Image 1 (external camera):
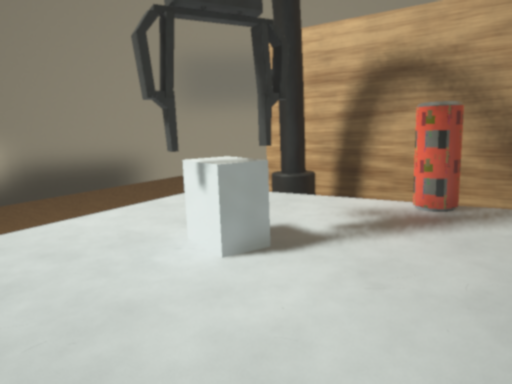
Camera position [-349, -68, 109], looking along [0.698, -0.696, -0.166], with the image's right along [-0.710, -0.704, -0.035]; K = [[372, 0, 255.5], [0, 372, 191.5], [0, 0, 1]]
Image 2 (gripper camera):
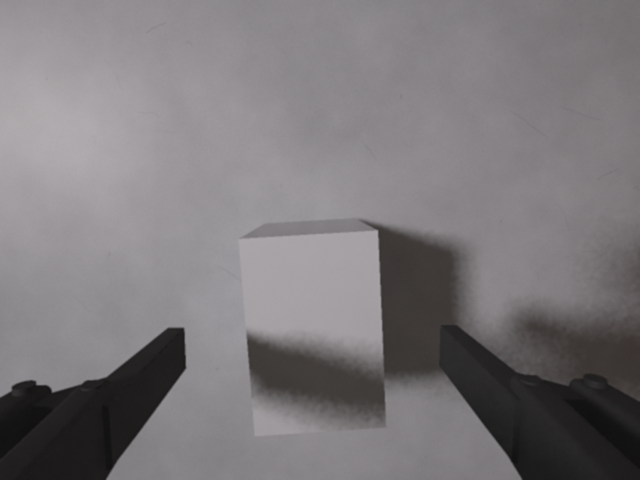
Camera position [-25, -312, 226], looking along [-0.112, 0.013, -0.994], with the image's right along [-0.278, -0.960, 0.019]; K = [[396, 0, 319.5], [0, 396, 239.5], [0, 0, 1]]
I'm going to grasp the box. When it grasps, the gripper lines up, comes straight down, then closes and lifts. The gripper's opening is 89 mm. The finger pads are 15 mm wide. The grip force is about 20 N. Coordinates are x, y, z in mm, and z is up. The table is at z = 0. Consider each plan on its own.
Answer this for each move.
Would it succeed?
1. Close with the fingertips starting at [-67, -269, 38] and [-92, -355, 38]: Yes
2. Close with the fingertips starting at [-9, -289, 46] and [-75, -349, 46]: No
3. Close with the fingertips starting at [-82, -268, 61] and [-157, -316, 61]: No
